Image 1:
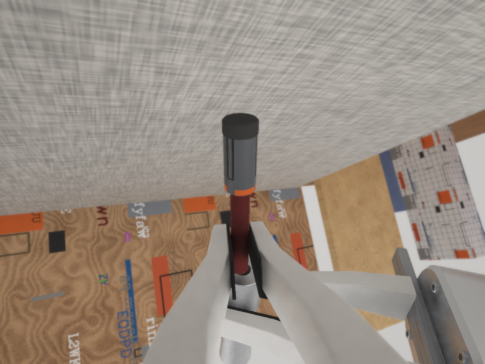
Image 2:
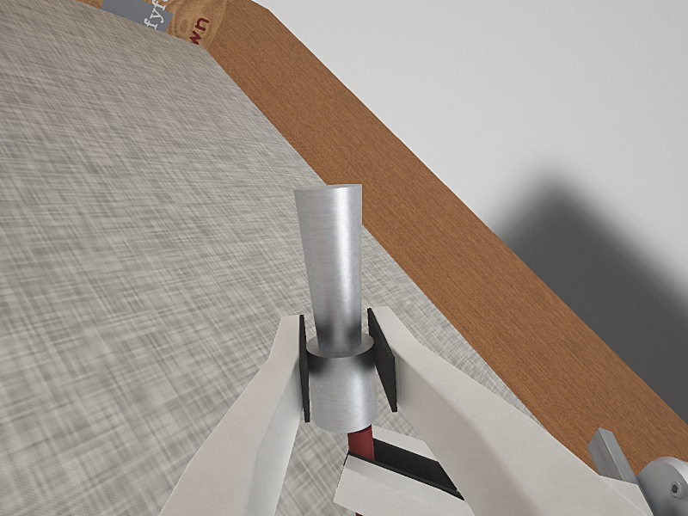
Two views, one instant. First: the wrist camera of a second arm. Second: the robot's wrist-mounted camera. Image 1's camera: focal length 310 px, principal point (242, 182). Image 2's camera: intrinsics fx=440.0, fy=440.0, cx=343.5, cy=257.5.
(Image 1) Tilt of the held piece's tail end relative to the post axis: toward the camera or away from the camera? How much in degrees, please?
Toward, 1 degree
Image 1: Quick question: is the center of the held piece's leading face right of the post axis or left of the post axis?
Right
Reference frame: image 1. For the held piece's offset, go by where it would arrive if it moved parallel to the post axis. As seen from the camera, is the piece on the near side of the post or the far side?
far
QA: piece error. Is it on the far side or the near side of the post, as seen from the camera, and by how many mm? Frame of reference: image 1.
Far side, 3.6 mm
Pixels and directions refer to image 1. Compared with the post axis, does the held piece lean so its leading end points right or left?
Right
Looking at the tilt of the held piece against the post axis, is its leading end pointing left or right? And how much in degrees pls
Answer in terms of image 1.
Right, 3 degrees
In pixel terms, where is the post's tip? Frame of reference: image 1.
(239, 267)
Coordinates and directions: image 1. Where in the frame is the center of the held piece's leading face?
(242, 268)
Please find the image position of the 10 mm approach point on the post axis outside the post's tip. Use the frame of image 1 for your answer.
(239, 283)
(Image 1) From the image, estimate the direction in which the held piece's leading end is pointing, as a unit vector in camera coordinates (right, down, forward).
[0.06, -0.85, -0.52]
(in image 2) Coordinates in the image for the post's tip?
(359, 424)
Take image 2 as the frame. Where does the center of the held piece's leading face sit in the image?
(345, 414)
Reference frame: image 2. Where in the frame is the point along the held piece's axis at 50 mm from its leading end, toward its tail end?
(332, 249)
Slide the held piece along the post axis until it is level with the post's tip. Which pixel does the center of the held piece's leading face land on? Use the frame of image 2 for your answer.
(346, 427)
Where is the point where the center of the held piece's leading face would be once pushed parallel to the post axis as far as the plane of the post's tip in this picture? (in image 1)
(242, 261)
